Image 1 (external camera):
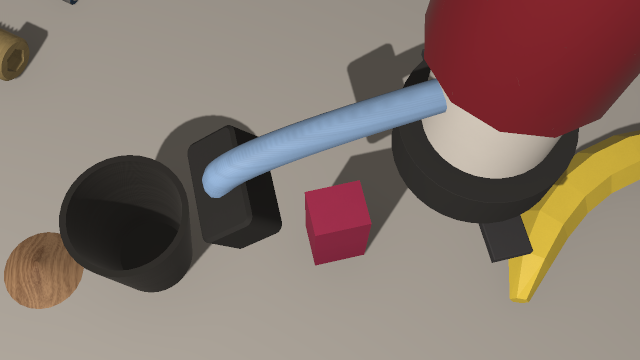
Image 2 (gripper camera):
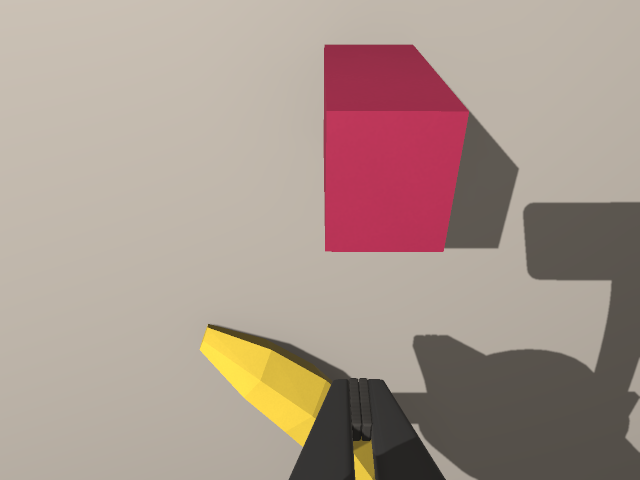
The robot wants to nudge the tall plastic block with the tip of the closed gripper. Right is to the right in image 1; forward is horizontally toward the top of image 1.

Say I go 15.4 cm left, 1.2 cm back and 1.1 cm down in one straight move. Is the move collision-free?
No
